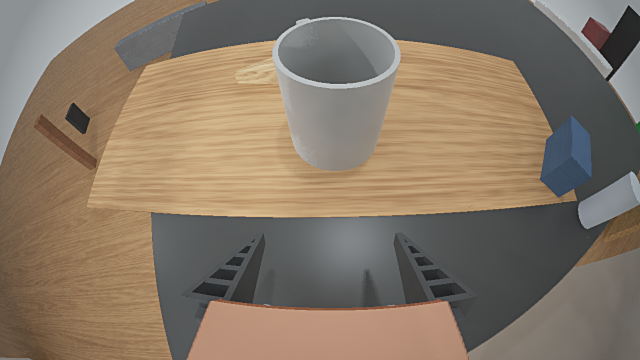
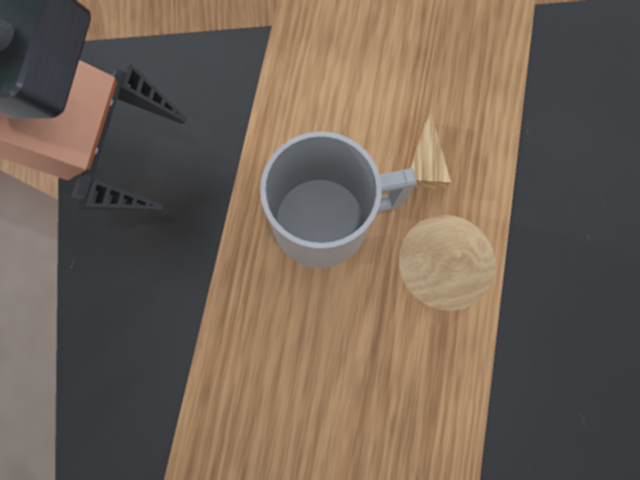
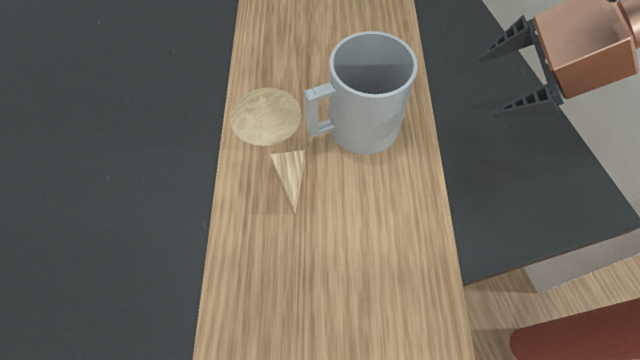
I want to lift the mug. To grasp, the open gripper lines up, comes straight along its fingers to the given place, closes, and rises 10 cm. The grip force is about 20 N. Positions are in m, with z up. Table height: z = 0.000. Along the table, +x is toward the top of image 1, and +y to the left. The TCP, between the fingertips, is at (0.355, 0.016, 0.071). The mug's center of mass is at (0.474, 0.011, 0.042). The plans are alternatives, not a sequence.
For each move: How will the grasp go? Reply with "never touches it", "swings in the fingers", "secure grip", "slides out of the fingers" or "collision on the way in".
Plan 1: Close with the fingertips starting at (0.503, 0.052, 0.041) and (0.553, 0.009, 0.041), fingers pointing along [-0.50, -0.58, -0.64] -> secure grip
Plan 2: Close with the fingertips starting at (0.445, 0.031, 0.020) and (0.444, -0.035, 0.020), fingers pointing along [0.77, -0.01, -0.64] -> collision on the way in
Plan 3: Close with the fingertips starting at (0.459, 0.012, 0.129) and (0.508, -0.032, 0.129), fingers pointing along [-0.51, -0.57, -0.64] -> never touches it
